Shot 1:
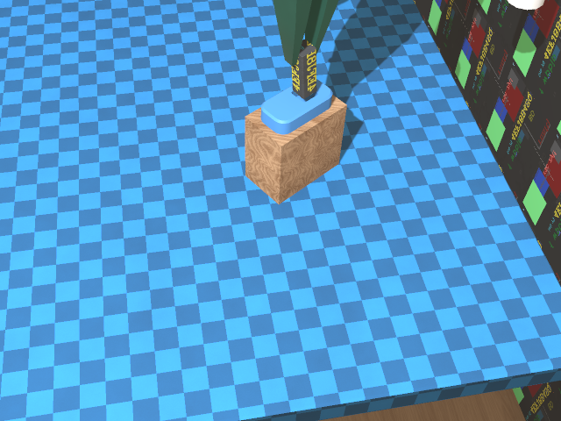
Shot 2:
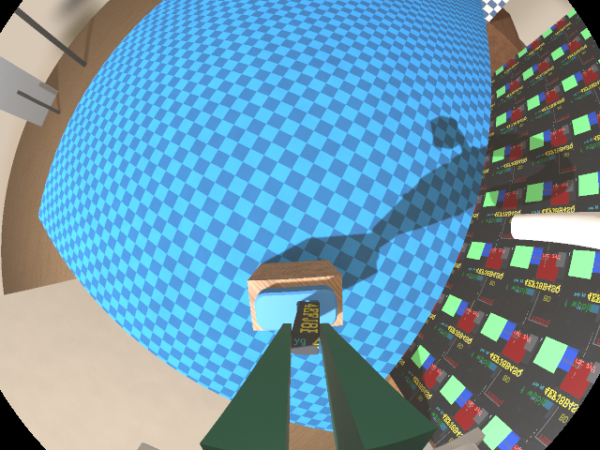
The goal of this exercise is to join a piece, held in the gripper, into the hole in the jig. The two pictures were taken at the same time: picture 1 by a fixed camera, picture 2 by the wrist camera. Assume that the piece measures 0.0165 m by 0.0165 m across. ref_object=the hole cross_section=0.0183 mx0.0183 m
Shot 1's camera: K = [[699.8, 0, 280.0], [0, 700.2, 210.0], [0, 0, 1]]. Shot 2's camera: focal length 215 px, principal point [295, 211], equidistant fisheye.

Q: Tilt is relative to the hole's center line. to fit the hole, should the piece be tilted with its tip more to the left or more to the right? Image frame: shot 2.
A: left
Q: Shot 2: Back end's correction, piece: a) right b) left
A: a
